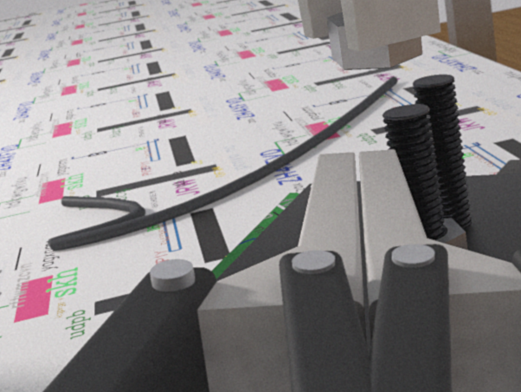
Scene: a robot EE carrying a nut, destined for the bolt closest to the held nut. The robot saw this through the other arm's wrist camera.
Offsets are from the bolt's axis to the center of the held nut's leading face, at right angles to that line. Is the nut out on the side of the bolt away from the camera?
No
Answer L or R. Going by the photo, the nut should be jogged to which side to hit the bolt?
R
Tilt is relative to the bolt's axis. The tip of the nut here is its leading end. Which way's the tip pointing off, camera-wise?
Away from the camera.
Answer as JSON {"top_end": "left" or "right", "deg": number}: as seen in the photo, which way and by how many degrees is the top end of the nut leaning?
{"top_end": "right", "deg": 2}
